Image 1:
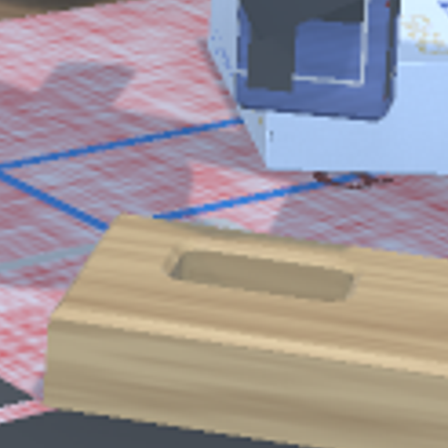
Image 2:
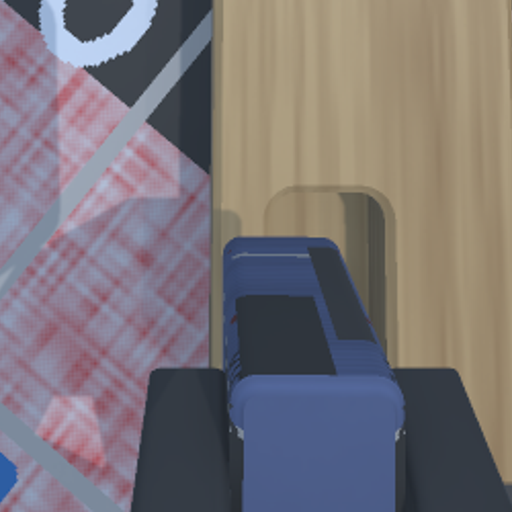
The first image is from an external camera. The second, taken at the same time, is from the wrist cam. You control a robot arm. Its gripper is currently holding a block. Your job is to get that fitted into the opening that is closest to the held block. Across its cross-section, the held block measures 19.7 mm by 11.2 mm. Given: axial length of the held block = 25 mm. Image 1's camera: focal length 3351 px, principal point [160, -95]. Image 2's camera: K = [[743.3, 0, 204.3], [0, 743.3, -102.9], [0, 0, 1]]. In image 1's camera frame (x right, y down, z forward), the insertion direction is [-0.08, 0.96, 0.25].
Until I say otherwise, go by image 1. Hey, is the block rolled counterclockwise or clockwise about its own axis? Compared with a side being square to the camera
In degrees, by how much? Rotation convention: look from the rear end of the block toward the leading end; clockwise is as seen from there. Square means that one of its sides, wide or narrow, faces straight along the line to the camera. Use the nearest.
8° clockwise
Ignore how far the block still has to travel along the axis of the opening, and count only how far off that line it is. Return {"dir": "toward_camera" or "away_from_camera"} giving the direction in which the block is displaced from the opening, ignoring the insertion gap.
{"dir": "away_from_camera"}
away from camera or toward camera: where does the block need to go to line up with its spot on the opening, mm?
toward camera, 7.9 mm
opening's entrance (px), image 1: [262, 269]
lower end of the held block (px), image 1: [314, 105]
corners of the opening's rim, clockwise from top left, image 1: [186, 239], [358, 263], [341, 301], [165, 275]
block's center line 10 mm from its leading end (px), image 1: [318, 30]
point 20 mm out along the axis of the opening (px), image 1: [275, 121]
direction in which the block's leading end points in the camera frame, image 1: [-0.04, 0.97, 0.22]
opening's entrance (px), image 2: [330, 291]
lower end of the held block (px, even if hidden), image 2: [280, 340]
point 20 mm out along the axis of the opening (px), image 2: [369, 380]
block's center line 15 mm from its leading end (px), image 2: [300, 445]
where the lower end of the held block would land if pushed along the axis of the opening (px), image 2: [260, 260]
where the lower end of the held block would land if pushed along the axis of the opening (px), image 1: [301, 251]
